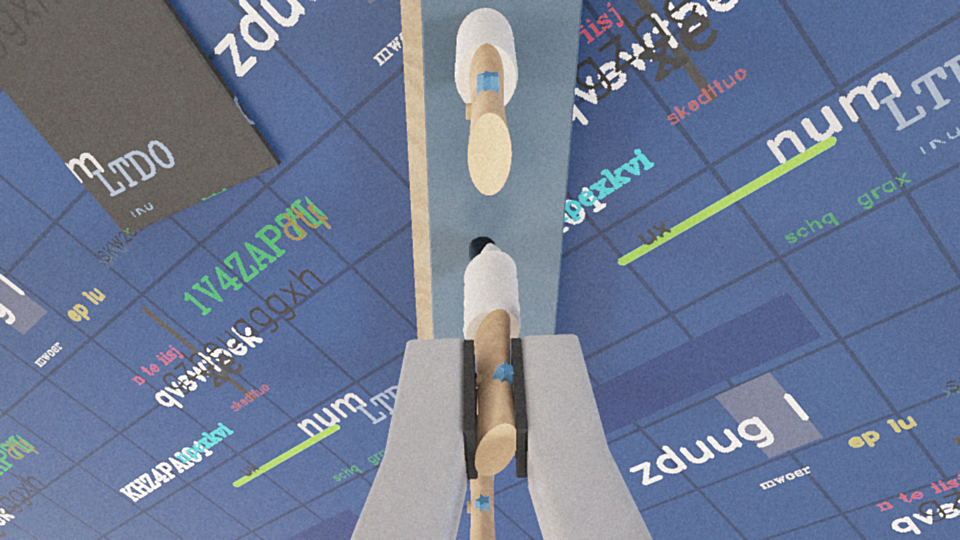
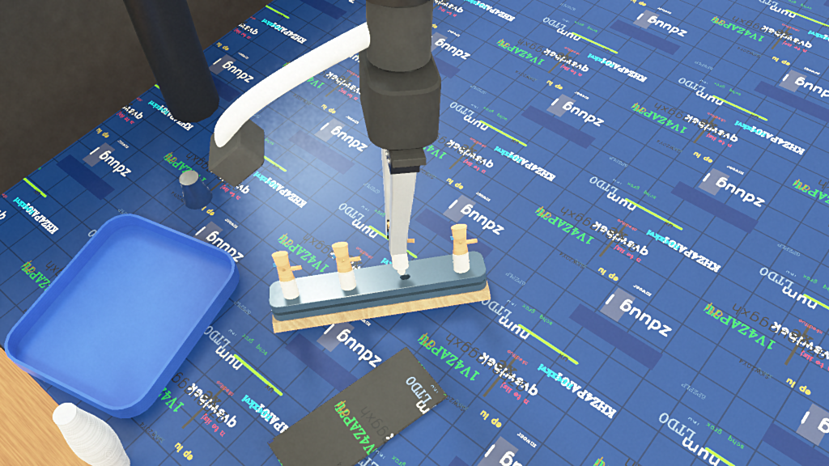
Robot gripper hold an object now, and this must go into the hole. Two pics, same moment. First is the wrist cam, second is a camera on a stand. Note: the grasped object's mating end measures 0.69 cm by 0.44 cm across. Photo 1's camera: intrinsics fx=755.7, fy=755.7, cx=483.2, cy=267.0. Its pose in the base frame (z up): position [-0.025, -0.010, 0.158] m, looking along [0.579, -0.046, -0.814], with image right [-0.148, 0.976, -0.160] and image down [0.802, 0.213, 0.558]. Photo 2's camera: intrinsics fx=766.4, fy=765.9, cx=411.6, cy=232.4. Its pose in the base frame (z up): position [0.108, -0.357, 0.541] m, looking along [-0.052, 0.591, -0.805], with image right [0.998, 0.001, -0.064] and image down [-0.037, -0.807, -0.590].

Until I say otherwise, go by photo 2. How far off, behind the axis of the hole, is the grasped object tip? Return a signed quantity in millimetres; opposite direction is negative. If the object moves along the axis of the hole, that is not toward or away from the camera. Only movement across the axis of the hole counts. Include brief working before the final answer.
Photo 2: tip at [401, 274], hole at [405, 276]
Photo 1: tip at [489, 248], hole at [482, 252]
Let g be the gap along the axis, d the offset away from photo 2's camera, and s the offset to the right in photo 2
s ≈ -2.2 mm
In photo 2 it looks 2.4 mm out along the axis: 0.68 g + 0.73 d = 2.4
In photo 1 it looks 1.5 mm across the axis (right is positive): 1.0 d - 0.04 s = 1.5
Solving: g = 2.0 mm, d = 1.4 mm
=> 1.4
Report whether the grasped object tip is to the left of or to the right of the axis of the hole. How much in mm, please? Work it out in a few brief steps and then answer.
Tip at [401, 274], hole at [405, 276]
Gap along the axis ≈ 2.0 mm
Pushed straight in, it lands at [402, 275]
Its miss has a component of 2.8 px to the left
Scale that way ≈ 1.23 px/mm
Offset = 2.8 / 1.23 = 2.3 mm
=> 2.3 mm left
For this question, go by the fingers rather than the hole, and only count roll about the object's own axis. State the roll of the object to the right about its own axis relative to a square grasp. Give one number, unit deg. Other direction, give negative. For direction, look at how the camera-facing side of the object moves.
-19
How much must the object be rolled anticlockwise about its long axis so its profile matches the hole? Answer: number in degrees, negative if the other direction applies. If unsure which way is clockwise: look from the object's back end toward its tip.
16
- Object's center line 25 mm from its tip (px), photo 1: [491, 321]
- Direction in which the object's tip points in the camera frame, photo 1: [-0.01, -0.57, 0.82]
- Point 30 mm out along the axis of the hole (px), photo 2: [401, 250]
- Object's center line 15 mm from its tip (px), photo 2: [400, 261]
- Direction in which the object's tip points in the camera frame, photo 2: [0.09, 0.72, 0.69]
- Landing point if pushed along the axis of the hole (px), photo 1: [489, 243]
